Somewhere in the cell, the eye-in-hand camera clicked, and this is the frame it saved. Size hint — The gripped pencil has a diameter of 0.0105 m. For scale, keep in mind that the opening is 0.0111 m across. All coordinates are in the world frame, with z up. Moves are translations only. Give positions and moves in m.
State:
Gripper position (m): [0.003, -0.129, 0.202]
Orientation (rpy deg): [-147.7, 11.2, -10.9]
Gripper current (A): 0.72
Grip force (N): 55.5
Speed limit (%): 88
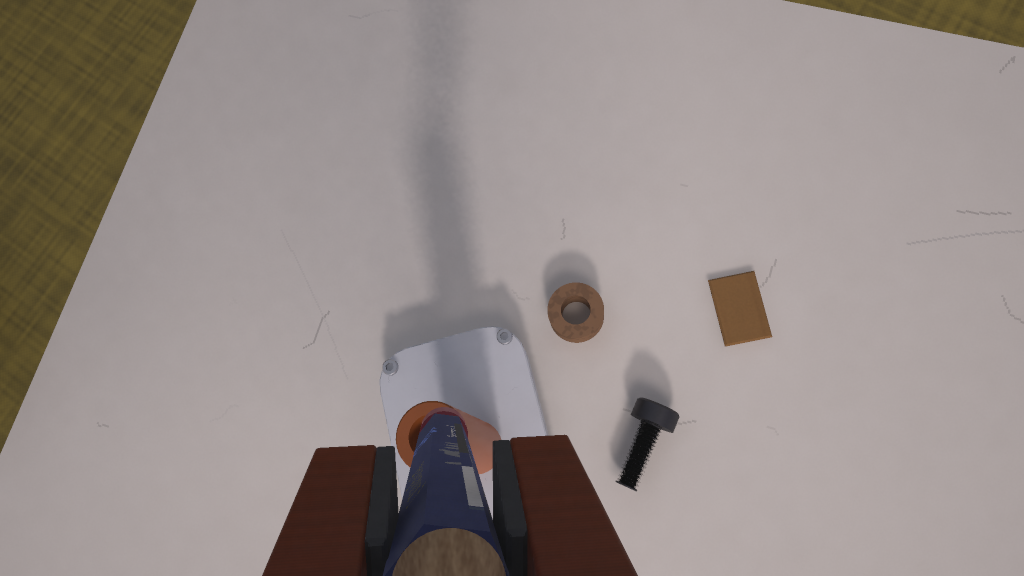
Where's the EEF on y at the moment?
-0.129 m
